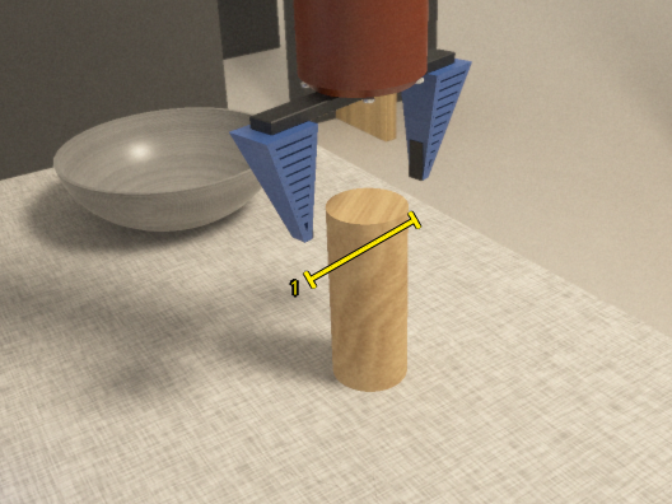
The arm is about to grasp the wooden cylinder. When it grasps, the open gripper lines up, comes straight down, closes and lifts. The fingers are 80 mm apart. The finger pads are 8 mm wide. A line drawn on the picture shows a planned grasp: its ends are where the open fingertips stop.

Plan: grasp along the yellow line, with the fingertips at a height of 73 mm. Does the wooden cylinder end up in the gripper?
Yes.
